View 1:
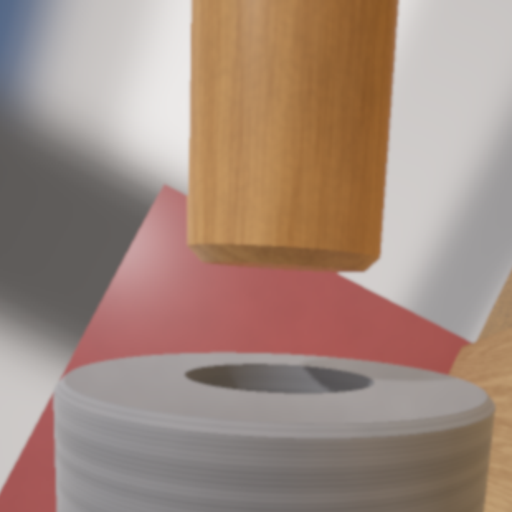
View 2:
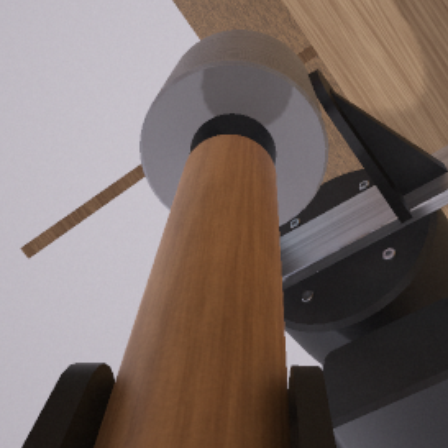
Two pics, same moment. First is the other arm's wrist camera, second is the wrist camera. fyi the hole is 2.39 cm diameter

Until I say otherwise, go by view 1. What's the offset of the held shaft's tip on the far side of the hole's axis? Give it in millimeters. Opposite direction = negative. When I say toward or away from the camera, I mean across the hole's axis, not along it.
-0.1
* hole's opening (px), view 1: [280, 376]
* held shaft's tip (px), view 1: [284, 267]
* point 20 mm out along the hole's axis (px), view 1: [287, 213]
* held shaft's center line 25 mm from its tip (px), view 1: [294, 46]
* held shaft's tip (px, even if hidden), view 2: [230, 175]
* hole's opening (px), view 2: [233, 154]
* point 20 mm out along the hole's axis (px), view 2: [228, 185]
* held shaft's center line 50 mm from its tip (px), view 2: [215, 292]
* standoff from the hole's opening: 13.6 mm
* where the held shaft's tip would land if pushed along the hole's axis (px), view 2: [233, 155]
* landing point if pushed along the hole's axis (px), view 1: [280, 376]

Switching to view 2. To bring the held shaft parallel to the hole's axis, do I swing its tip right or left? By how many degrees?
right, 0.3 deg
